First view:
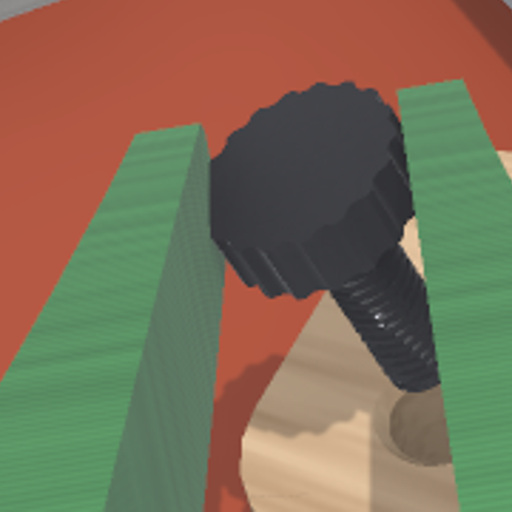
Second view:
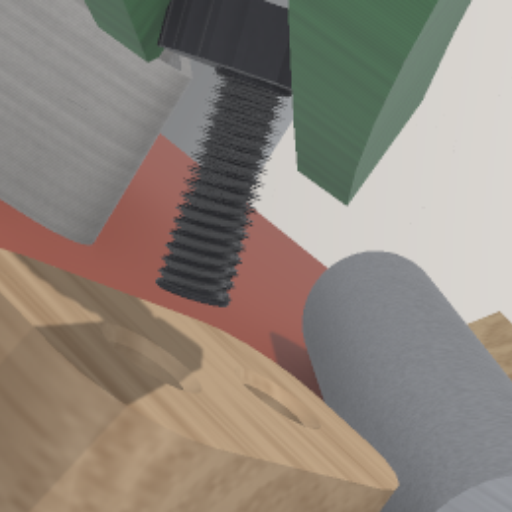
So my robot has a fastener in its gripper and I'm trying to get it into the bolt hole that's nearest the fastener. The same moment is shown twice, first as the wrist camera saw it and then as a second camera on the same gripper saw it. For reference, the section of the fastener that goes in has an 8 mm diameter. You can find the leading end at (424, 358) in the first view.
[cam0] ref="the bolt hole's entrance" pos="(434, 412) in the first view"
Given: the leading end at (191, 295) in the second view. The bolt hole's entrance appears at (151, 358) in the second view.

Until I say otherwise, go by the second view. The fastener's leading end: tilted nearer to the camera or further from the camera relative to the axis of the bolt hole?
nearer
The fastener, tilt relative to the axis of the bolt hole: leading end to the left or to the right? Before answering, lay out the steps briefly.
Leading end at (191, 295)
20 mm back along its center line: (250, 93)
If it were straight, that would be at (302, 120)
The difference has a component of 59.7 px to the left
At about 10.69 px/mm, that's 59.7 / 10.69 = 5.6 mm
Its tail end leans asin(5.6 / 20) = 16° that way, so its leading end points to the right
Final answer: right
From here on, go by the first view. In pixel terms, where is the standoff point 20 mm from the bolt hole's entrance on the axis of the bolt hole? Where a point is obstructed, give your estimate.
(406, 264)
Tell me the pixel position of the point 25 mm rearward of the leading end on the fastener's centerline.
(308, 181)
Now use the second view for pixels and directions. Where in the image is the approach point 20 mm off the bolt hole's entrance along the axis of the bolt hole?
(259, 189)
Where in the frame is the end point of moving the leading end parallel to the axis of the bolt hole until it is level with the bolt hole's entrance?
(151, 358)
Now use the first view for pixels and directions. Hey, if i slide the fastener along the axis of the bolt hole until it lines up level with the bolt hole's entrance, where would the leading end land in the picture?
(434, 412)
